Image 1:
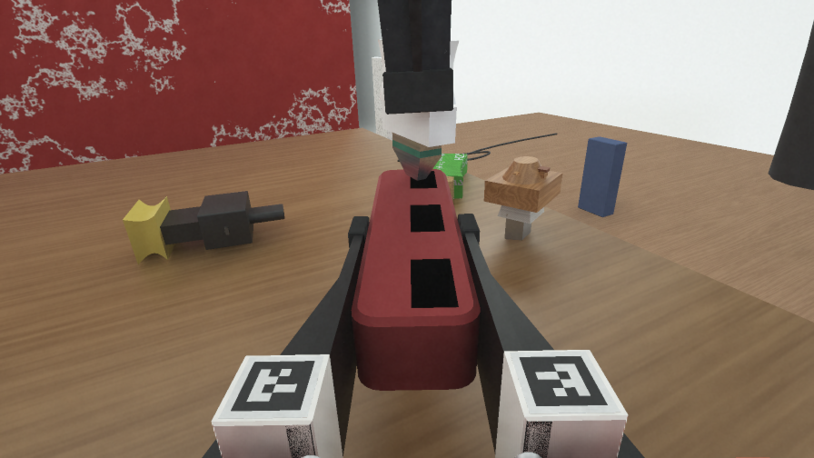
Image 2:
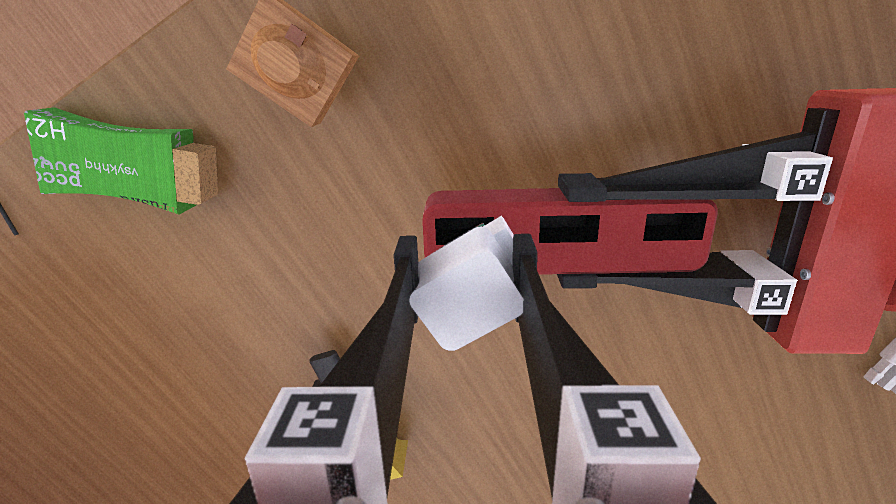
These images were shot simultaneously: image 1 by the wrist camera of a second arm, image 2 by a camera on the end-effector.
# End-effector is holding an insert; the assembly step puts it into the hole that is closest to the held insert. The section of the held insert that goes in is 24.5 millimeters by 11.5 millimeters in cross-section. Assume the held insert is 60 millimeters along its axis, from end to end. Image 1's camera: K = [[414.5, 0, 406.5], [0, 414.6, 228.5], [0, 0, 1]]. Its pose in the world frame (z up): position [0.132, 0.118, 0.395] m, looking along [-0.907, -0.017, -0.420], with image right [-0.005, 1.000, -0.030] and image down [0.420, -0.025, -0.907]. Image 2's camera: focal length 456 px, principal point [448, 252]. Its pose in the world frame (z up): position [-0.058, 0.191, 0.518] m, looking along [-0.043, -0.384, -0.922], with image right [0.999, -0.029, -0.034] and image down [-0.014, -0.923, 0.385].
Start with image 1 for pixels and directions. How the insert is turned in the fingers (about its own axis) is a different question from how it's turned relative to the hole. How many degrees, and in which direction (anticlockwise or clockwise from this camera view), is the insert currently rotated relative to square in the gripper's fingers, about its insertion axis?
31°, anticlockwise
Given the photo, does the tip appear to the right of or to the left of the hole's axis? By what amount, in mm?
Left, 3.4 mm
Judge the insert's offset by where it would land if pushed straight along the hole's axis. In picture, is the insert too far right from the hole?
No
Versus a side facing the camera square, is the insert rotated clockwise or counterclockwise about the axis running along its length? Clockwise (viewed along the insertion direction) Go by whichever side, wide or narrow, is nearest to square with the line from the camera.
Counterclockwise
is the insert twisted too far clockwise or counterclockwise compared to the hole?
counterclockwise
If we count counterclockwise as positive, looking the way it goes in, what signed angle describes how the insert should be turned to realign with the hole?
-31°
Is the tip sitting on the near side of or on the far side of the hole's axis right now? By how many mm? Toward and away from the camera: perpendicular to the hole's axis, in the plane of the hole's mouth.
Far side, 0.3 mm
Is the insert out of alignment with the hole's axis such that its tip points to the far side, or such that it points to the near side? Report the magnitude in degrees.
0°
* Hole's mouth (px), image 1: [422, 179]
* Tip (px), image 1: [415, 176]
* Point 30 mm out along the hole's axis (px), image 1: [422, 115]
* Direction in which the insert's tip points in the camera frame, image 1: [0.00, 0.90, 0.44]
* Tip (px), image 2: [463, 239]
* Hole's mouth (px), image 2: [464, 231]
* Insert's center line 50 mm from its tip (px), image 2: [466, 289]
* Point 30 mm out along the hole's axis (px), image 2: [465, 258]
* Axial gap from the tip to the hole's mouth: 1.3 mm
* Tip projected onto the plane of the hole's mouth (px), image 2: [463, 238]
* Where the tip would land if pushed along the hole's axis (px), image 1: [415, 179]
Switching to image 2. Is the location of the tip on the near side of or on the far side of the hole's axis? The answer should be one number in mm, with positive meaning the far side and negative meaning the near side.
3.4
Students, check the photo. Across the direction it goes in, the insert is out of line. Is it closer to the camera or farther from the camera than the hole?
Farther
